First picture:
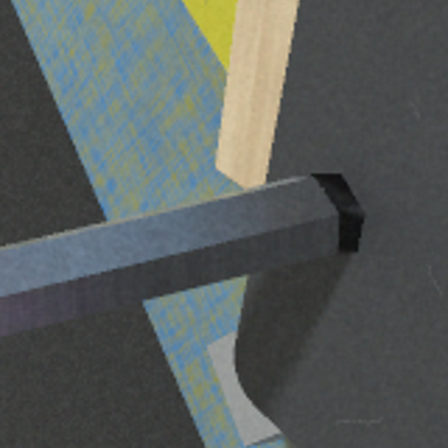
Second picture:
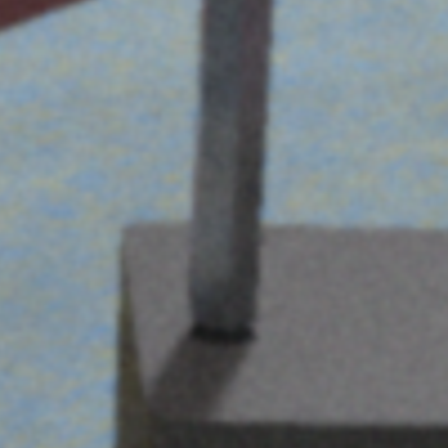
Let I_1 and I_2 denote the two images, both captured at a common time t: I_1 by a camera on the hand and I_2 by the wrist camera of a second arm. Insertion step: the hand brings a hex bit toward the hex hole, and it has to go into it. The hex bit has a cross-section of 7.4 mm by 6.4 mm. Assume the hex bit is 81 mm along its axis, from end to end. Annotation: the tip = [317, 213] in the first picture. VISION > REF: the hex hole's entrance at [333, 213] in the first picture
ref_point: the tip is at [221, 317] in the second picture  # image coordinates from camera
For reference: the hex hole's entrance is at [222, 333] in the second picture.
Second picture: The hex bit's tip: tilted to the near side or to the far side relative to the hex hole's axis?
far side

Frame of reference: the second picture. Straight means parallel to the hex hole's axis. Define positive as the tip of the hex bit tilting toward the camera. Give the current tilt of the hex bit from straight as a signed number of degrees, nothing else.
-7
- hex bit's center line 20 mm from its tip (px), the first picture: [110, 264]
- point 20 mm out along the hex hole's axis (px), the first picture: [132, 238]
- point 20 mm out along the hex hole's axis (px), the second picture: [231, 138]
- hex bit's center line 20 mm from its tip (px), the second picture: [231, 130]
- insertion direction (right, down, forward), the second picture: [-0.07, 0.92, 0.38]
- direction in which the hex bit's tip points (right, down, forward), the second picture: [-0.08, 0.86, 0.50]
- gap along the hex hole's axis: 2 mm
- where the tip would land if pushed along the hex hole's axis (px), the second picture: [221, 332]
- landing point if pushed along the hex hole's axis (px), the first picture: [332, 211]

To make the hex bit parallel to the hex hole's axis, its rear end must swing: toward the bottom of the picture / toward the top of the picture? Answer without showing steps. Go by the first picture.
up

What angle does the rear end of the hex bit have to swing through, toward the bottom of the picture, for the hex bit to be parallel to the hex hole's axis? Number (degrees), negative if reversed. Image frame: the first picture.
-6
